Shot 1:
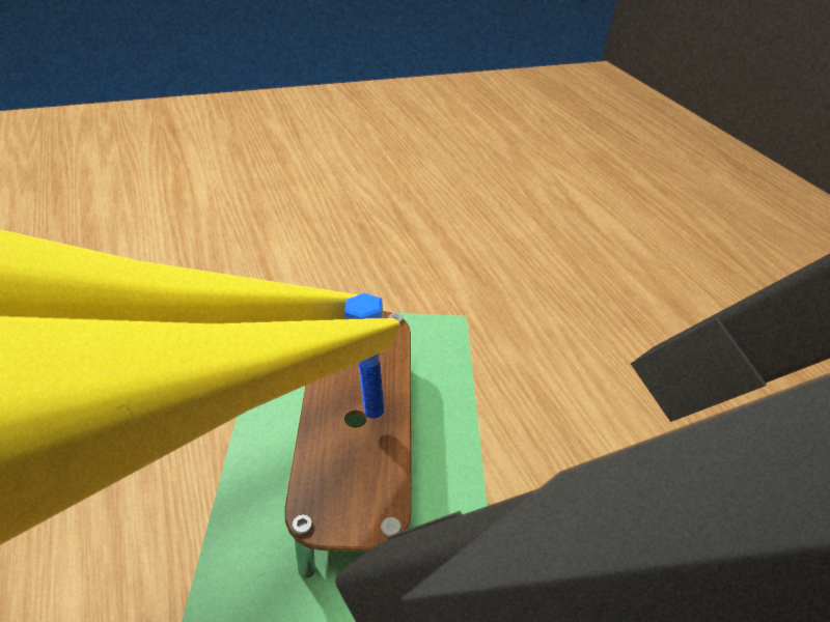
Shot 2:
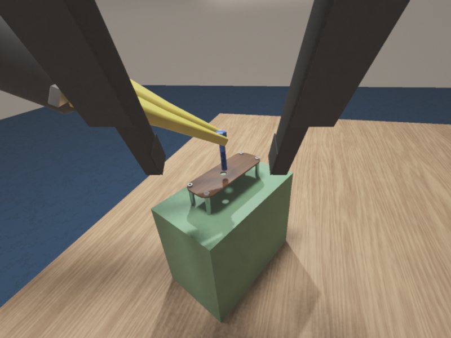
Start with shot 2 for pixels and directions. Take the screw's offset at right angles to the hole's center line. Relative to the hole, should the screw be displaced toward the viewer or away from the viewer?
Away from the viewer

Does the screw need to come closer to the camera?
No.

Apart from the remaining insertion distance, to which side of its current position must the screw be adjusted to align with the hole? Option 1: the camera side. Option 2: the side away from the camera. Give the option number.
2

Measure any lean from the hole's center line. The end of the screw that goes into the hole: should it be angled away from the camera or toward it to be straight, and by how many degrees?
Away from the camera, 7°

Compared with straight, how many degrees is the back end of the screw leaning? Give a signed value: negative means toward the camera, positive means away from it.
+7°

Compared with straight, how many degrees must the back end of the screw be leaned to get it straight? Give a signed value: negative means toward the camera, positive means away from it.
-7°

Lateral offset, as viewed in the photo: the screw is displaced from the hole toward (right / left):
Right

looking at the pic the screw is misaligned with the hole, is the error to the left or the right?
to the right
